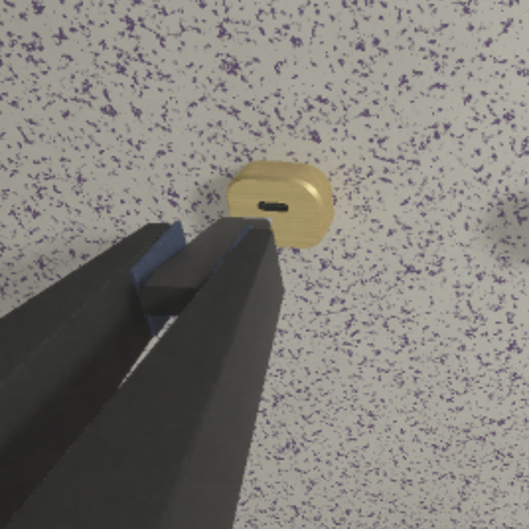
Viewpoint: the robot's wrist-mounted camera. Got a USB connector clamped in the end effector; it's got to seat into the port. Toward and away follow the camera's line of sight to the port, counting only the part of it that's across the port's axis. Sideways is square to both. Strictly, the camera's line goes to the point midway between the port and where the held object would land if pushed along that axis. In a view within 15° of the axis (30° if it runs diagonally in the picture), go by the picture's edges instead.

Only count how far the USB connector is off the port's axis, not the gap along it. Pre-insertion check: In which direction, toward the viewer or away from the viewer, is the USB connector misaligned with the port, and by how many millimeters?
Toward the viewer, 10.1 mm
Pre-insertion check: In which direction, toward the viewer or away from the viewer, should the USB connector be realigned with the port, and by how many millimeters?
Away from the viewer, 10.1 mm
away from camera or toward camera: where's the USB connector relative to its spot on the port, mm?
toward camera, 10.1 mm
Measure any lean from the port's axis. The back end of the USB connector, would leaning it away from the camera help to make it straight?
Yes
